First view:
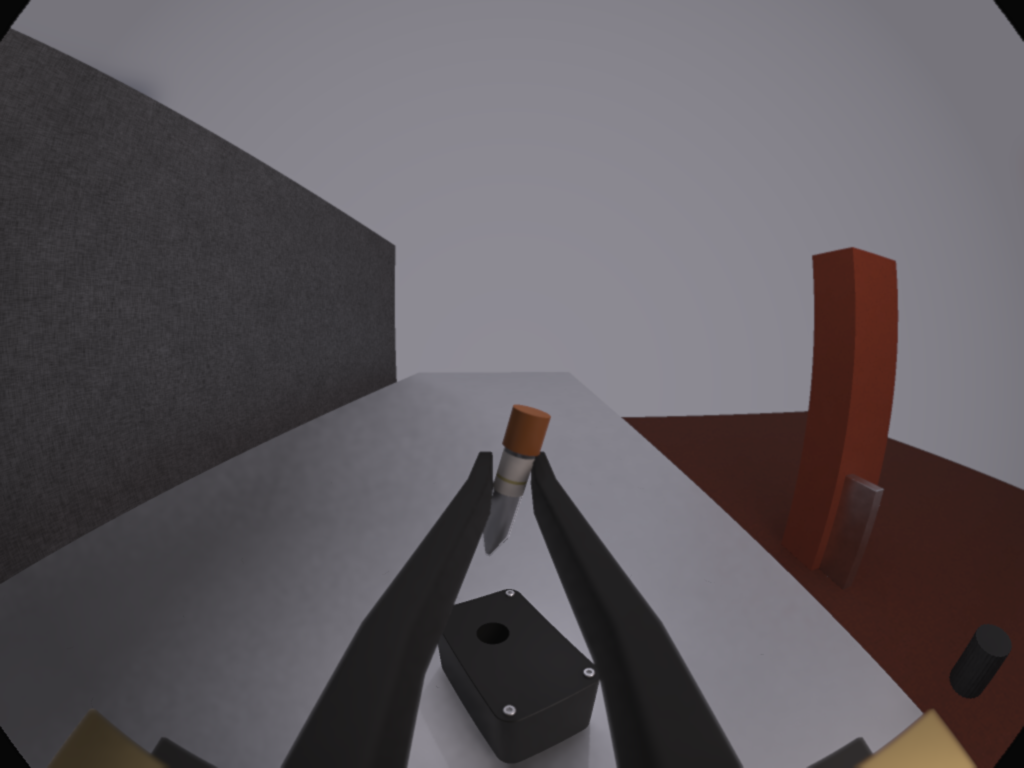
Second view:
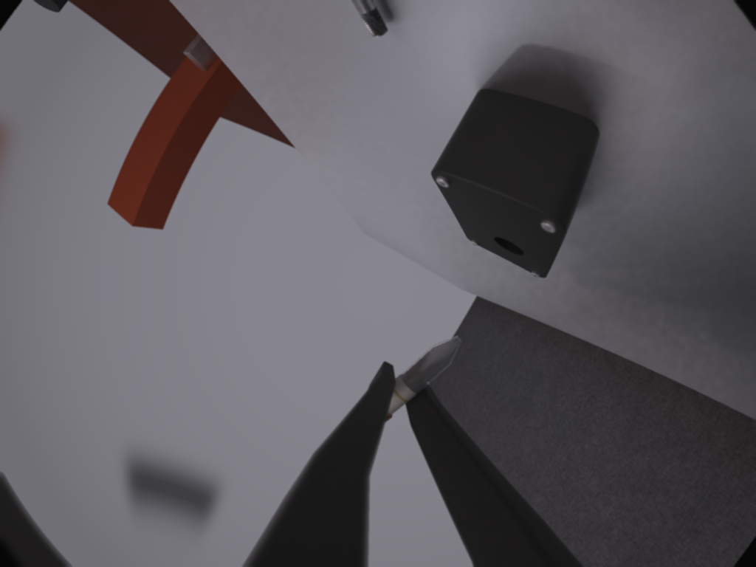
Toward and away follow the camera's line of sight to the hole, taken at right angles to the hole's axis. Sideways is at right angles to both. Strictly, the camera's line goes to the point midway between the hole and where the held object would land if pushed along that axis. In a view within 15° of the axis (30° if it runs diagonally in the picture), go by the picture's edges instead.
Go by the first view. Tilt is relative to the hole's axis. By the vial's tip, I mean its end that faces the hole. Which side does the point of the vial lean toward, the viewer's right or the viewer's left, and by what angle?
The viewer's left, 16°

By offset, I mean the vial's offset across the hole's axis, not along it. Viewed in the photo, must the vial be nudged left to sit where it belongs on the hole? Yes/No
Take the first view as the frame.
No

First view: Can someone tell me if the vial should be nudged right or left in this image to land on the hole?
It should be nudged right.
